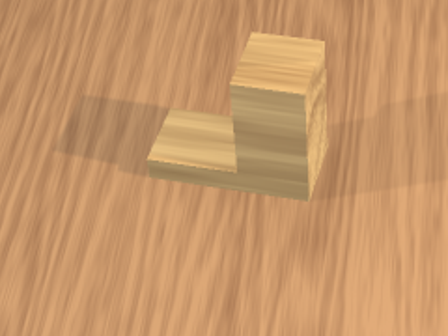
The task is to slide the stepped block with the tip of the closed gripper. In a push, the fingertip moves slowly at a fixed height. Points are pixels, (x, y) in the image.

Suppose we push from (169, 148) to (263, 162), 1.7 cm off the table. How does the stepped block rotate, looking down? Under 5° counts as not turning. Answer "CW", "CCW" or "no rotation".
CCW
